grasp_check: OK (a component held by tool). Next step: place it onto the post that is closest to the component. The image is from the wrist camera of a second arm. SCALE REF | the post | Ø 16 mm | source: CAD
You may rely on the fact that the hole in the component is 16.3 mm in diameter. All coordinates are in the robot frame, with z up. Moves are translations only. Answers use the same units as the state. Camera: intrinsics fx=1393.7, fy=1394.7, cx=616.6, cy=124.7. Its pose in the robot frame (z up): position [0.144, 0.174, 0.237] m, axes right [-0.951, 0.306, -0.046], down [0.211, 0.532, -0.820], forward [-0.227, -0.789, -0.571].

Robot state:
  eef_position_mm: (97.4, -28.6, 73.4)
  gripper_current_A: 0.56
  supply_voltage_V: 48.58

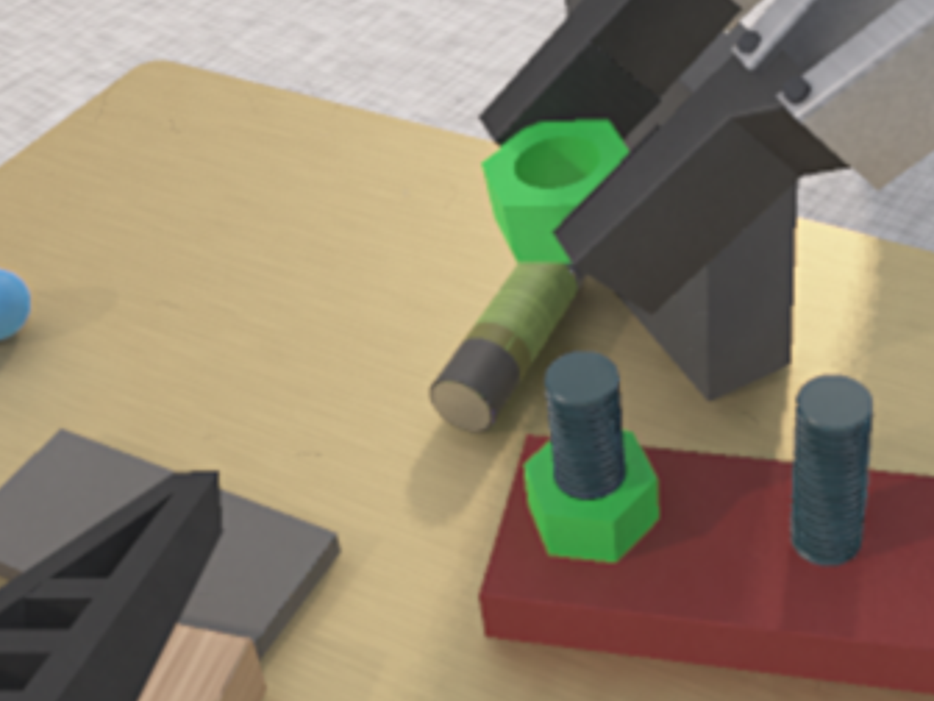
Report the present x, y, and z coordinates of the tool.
(97.4, -28.6, 73.4)
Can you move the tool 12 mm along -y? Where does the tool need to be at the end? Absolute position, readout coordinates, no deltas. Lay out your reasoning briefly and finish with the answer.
Now at (97.4, -28.6, 73.4)
Move by (0.0, -12.0, 0.0)
x: 97.4 + 0.0 = 97.4
y: -28.6 - 12.0 = -40.6
z: 73.4 + 0.0 = 73.4
So: (97.4, -40.6, 73.4)
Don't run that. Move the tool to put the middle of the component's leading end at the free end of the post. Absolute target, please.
(97.4, -28.6, 32.0)
